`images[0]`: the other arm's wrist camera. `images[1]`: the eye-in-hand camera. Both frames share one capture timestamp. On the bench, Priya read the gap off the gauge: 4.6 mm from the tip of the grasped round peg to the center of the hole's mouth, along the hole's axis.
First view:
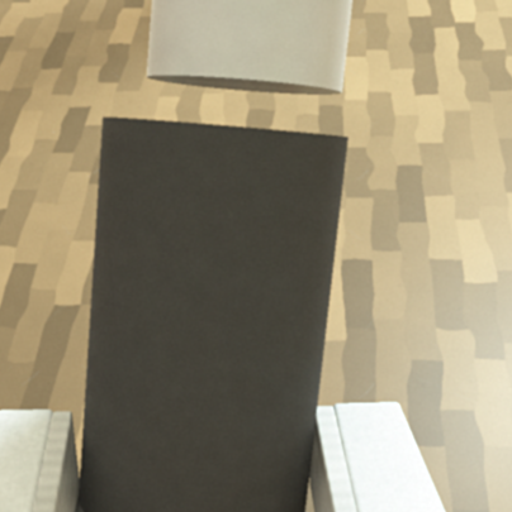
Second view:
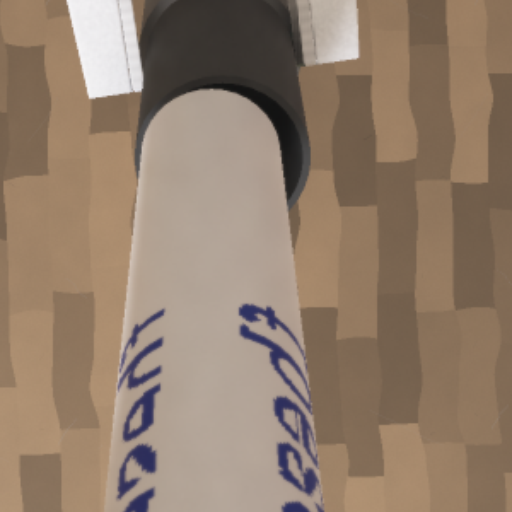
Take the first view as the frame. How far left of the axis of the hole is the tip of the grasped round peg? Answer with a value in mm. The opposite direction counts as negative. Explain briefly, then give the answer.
Tip at (243, 85), hole at (225, 127)
Gap along the axis ≈ 4.6 mm
Pushed straight in, it lands at (239, 128)
Its miss has a component of 14.8 px right
Scale that way ≈ 8.95 px/mm
Offset = 14.8 / 8.95 = 1.7 mm
So: -1.7
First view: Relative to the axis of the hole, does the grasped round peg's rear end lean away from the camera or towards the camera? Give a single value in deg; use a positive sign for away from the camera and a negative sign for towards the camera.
0
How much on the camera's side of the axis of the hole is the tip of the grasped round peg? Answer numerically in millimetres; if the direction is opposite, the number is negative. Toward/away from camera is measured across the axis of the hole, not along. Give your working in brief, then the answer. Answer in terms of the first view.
The first view: tip at (243, 85), hole at (225, 127)
The second view: tip at (210, 155), hole at (222, 160)
Let g be the gap along the axis, d the offset away from the first view's camera, and s the offset to the right in the first view
s ≈ 1.7 mm
In the first view it looks 4.6 mm out along the axis: 1.0 g - 0.01 d = 4.6
In the second view it looks -0.8 mm out along the axis: 0.41 g + 0.91 d + 0.04 s = -0.8
Solving: g = 4.6 mm, d = -3.0 mm
So: +3.0
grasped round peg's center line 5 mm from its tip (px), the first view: (248, 38)
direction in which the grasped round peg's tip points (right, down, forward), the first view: [-0.08, 0.98, 0.19]
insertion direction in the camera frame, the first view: [-0.08, 0.98, 0.19]
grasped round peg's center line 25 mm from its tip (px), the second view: (211, 230)
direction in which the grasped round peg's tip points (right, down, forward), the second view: [-0.01, -0.57, 0.82]
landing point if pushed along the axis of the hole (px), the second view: (210, 143)
